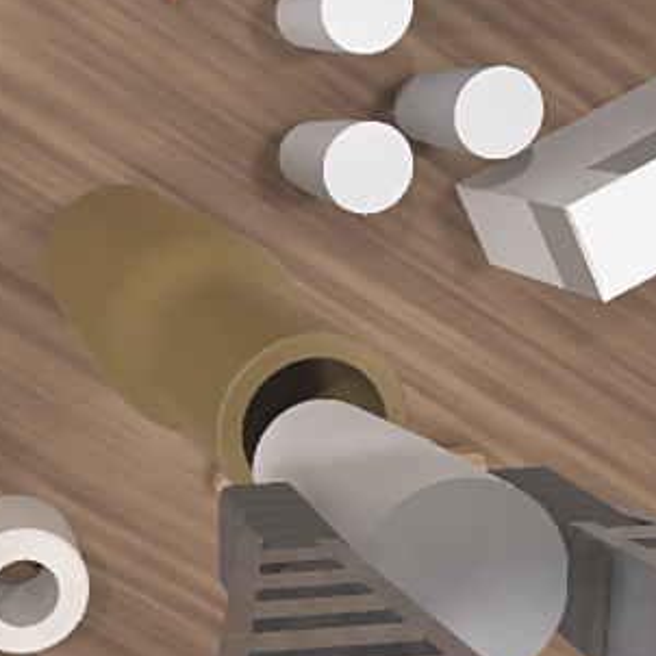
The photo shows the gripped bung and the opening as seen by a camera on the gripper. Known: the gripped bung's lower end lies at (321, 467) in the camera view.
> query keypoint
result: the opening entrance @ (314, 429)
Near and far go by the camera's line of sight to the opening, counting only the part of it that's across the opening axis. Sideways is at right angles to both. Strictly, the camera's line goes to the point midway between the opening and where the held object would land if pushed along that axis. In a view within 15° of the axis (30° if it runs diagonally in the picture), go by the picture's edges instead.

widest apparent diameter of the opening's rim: 150 px
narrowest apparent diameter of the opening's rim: 138 px
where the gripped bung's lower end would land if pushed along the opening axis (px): (281, 429)
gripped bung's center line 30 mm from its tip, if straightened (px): (459, 598)
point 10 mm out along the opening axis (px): (348, 458)

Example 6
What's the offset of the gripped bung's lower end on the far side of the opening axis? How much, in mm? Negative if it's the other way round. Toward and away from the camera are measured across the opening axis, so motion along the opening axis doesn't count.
-4

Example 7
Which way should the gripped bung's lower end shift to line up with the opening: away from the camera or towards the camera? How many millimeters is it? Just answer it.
away, 4 mm

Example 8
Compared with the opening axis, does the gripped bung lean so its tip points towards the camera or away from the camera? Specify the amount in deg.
away, 2°
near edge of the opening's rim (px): (262, 382)

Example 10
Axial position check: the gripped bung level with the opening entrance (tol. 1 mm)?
no

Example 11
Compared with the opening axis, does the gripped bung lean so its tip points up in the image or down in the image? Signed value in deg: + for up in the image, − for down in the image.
-2

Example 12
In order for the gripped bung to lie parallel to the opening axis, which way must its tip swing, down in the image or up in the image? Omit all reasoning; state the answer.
up
